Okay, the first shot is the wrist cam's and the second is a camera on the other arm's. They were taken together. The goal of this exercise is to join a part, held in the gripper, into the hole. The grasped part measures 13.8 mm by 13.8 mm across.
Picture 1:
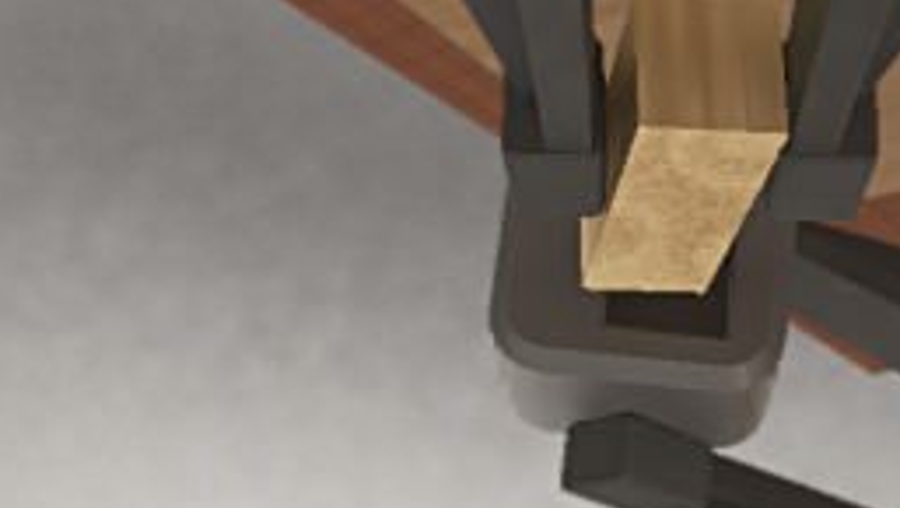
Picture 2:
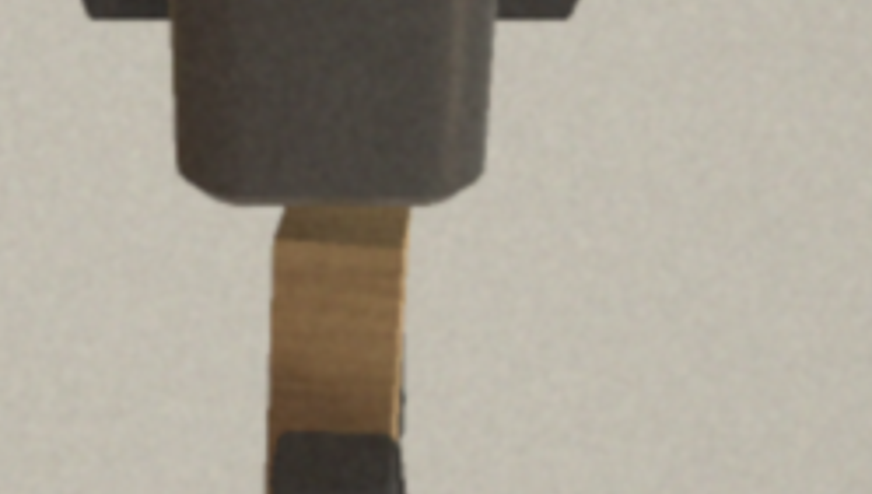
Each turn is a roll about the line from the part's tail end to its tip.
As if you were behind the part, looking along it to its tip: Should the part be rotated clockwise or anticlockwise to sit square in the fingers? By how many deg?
clockwise, 3 degrees
